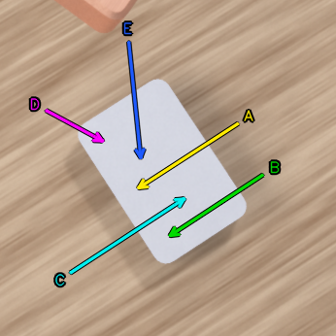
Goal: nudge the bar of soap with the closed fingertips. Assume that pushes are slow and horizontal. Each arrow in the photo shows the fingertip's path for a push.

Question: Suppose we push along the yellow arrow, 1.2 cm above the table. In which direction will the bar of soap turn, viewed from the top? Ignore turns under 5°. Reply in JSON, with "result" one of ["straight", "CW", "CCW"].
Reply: {"result": "straight"}
